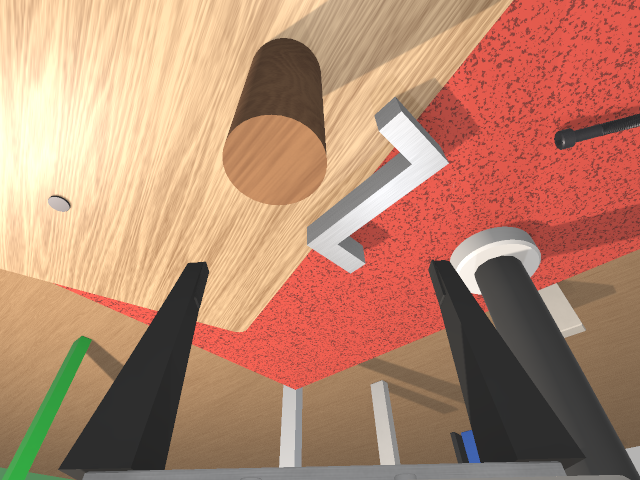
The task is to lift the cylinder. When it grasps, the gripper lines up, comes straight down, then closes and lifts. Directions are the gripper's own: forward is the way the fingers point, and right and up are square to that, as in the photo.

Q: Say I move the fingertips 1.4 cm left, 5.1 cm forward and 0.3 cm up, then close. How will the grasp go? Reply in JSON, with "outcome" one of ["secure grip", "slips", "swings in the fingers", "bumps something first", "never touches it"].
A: {"outcome": "never touches it"}

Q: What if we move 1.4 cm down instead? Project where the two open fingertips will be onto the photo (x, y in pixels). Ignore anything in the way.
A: (214, 287) and (422, 285)

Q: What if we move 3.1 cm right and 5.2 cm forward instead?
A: (288, 191) and (464, 190)

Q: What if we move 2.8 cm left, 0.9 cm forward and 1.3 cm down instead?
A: (156, 271) and (358, 269)

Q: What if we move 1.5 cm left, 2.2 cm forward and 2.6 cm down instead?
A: (197, 268) and (379, 266)

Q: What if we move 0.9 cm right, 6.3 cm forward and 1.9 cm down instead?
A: (252, 206) and (412, 206)

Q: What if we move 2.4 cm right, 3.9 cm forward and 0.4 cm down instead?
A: (274, 214) and (456, 213)
